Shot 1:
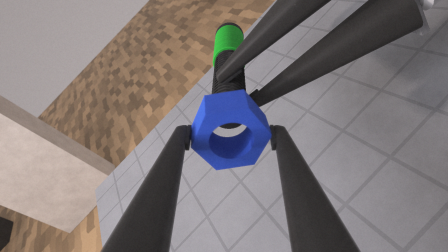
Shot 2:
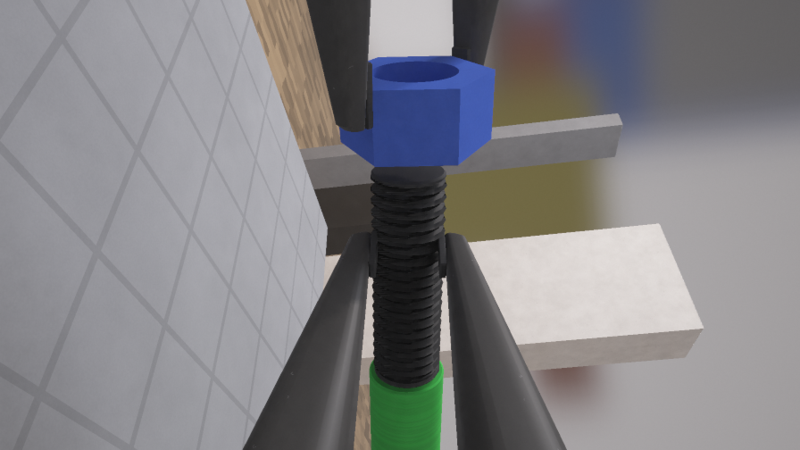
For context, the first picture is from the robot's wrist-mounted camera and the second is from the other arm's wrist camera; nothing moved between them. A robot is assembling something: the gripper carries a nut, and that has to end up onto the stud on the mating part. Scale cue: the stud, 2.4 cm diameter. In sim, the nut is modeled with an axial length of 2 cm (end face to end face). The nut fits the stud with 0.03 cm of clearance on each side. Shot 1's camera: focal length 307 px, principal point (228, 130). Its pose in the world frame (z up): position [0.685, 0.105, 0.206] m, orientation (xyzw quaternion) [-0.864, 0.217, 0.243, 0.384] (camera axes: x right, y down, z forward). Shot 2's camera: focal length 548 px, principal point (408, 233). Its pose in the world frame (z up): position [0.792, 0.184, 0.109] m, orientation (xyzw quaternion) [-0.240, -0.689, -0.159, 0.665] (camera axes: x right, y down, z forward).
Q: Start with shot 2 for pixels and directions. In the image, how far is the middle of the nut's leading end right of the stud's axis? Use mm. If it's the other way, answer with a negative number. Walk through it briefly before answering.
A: Leading end at (415, 141), stud at (408, 170)
Gap along the axis ≈ 9.3 mm
Pushed straight on, it lands at (415, 171)
Its miss has a component of 6.7 px right
Scale that way ≈ 3.3 px/mm
Offset = 6.7 / 3.3 = 2.0 mm
Answer: +2.0
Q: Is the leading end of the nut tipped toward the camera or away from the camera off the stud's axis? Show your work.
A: If it were straight, the nut would be seen about 75° from end-on
It's seen about 70° from end-on
Its back end leans 75 - 70 = 5° toward the camera, so its leading end points away from the camera
Answer: Away
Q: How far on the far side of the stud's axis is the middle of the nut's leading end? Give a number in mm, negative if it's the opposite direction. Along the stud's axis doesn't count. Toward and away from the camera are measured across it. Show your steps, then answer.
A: Shot 2: leading end at (415, 141), stud at (408, 170)
Shot 1: leading end at (228, 120), stud at (228, 114)
Let g be the gap along the axis, d the offset away from shot 2's camera, and s the offset to the right in shot 2
s ≈ 2.0 mm
In shot 2 it looks 8.5 mm out along the axis: 0.95 g + 0.31 d = 8.5
In shot 1 it looks -0.2 mm across the axis (right is positive): -0.8 d - 0.6 s = -0.2
Solving: g = 9.4 mm, d = -1.2 mm
Answer: -1.2
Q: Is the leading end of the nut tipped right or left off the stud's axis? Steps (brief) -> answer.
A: Leading end at (415, 141)
20 mm back along its center line: (414, 72)
If it were straight, that would be at (416, 71)
The difference has a component of 2.2 px left
At about 3.59 px/mm, that's 2.2 / 3.59 = 0.6 mm
Its back end leans asin(0.6 / 20) = 2° that way, so its leading end points right
Answer: Right
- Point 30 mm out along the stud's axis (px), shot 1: (228, 146)
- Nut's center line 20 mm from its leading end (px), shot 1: (231, 141)
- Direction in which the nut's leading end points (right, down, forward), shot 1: [-0.09, -0.58, 0.81]
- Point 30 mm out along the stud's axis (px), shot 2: (409, 68)
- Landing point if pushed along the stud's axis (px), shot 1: (228, 111)
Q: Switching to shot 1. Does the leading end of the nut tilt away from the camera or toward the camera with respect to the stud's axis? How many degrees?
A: Away, 2°
